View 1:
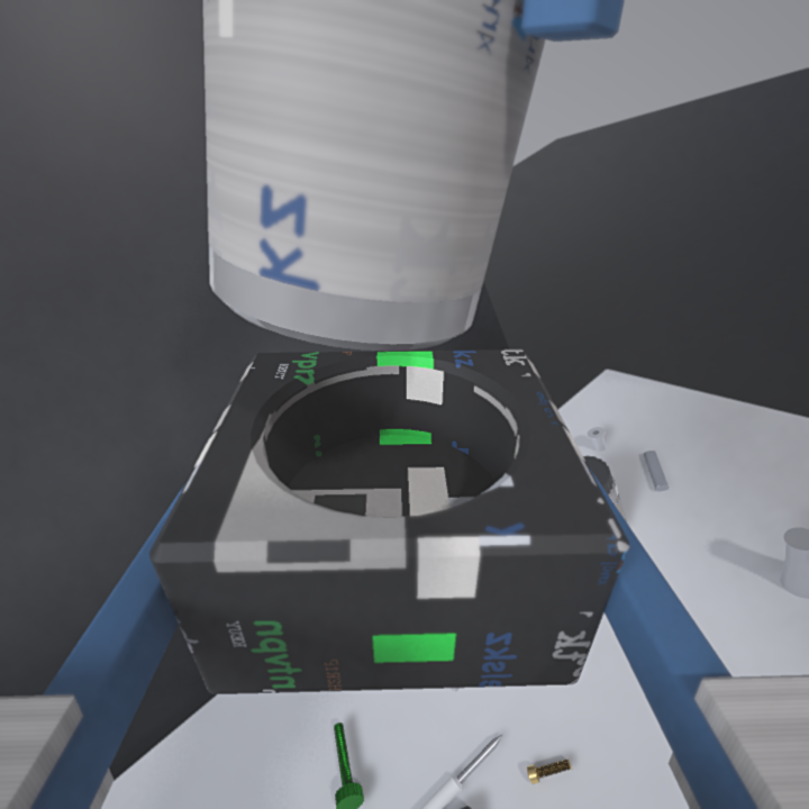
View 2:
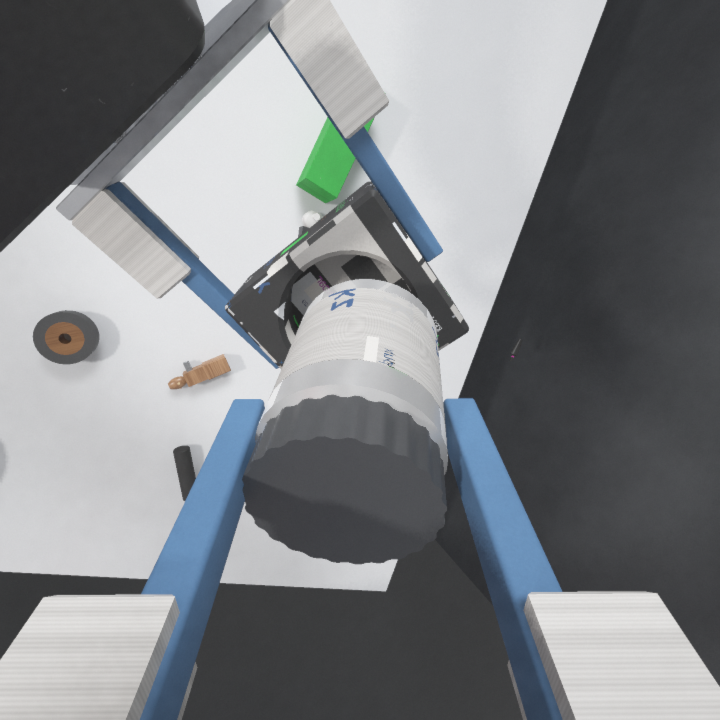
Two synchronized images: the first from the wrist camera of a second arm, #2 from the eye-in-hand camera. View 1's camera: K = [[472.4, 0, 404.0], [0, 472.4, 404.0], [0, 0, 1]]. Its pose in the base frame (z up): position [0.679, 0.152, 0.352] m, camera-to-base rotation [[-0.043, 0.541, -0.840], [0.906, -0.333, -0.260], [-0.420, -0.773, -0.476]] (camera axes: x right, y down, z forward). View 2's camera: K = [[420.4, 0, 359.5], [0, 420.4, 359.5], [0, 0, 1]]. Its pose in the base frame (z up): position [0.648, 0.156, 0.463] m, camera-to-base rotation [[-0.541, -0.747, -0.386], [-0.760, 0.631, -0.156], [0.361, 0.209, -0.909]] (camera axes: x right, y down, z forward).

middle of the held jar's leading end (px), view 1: [346, 302]
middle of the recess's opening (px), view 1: [391, 417]
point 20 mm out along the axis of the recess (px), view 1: [389, 330]
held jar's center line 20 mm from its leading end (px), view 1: [360, 186]
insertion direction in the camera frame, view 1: [0.00, 0.84, 0.54]
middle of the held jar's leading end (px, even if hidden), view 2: [368, 339]
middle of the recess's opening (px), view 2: [350, 322]
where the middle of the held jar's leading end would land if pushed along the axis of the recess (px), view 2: [366, 312]
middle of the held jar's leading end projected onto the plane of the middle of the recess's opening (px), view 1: [354, 415]
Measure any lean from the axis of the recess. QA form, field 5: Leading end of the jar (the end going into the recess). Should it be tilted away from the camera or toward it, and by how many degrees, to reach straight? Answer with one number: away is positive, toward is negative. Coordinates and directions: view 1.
3°
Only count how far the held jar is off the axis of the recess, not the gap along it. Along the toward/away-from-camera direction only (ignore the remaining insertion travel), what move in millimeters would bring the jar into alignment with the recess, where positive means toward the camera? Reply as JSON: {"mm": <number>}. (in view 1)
{"mm": 1.2}
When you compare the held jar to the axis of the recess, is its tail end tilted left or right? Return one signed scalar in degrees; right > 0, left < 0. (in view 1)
+10
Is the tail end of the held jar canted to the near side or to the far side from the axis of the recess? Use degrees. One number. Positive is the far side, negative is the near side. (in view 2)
+9
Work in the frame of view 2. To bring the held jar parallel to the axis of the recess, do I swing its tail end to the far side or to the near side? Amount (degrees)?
9° to the near side
